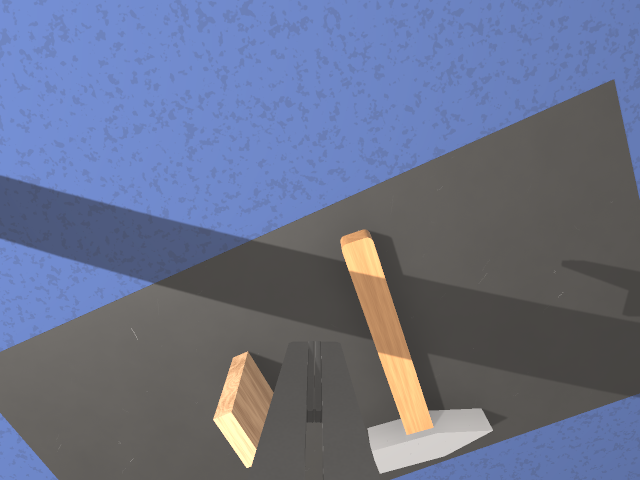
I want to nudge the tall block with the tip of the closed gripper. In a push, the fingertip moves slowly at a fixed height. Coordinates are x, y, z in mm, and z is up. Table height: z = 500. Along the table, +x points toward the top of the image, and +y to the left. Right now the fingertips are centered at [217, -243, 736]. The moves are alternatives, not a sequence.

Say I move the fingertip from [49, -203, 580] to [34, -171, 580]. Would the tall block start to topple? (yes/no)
yes

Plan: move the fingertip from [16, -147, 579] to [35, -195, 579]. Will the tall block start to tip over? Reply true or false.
true

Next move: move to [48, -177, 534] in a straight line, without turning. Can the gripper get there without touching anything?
No.

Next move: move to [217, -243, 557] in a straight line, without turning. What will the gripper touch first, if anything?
Nothing
